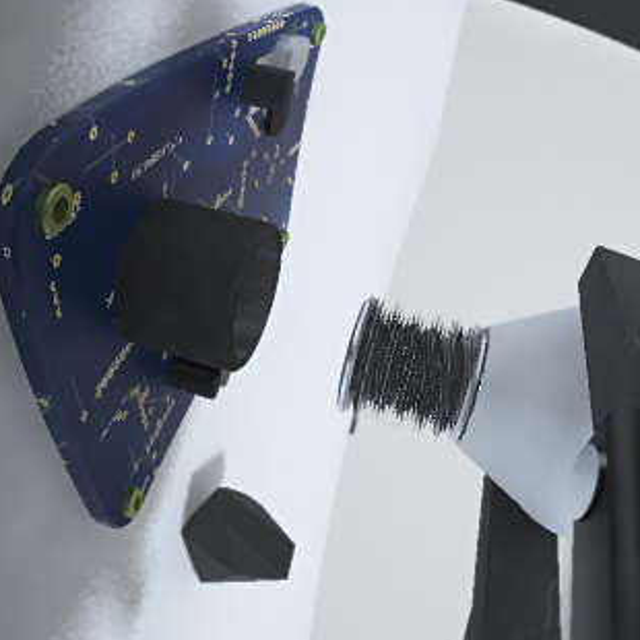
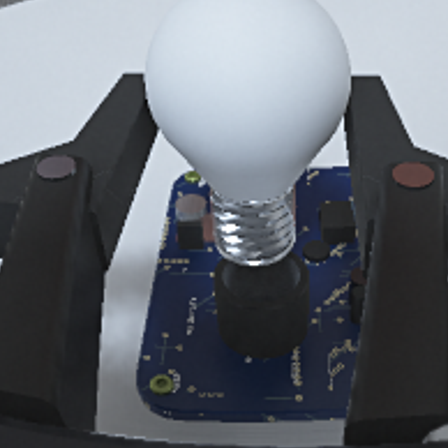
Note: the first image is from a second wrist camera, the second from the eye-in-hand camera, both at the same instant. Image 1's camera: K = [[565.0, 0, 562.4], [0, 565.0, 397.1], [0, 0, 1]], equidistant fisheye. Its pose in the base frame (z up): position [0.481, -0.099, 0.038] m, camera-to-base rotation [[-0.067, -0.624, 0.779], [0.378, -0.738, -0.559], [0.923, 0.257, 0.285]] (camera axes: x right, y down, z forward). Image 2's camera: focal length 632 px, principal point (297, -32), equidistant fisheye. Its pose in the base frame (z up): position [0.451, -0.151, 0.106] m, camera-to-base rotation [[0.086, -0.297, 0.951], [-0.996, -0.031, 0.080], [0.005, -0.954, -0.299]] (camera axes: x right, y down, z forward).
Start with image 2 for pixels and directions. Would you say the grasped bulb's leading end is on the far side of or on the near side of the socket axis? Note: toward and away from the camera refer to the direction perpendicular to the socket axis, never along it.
Near side
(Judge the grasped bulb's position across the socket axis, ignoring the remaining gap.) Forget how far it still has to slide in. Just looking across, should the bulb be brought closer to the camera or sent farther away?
farther away
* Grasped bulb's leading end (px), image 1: (352, 353)
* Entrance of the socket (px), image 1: (256, 298)
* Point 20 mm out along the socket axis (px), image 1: (412, 342)
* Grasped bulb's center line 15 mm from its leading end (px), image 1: (480, 387)
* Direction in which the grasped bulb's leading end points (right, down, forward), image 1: [-0.93, -0.25, -0.28]
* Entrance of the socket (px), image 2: (261, 274)
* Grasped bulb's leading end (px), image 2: (254, 240)
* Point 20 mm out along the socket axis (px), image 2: (258, 193)
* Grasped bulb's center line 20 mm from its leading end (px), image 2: (250, 143)
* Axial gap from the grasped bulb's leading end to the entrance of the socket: 13.7 mm
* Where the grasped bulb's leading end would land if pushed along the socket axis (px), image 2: (257, 294)
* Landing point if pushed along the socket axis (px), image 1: (239, 321)
